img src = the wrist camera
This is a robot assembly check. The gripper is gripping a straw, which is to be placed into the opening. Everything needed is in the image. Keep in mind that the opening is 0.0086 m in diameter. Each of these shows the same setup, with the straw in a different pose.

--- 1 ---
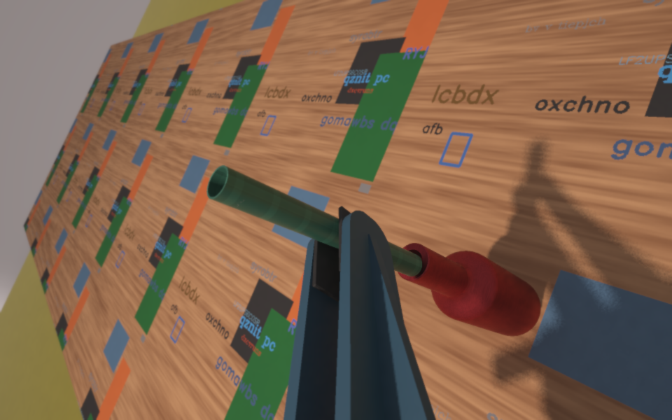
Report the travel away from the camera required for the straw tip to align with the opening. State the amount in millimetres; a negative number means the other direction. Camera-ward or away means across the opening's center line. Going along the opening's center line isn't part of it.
2
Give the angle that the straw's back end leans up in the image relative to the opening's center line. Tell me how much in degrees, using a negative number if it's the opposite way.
-1
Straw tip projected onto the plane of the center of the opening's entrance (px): [414, 266]

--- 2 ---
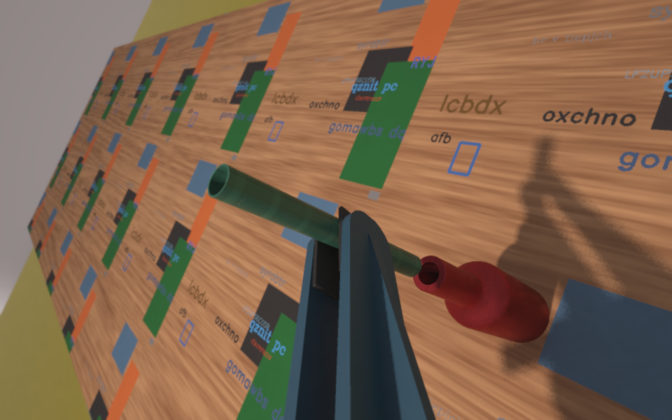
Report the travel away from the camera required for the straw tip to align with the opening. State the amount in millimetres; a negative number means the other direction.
0
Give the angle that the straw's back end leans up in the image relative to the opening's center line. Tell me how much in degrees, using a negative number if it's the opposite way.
0
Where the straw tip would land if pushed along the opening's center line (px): [428, 273]
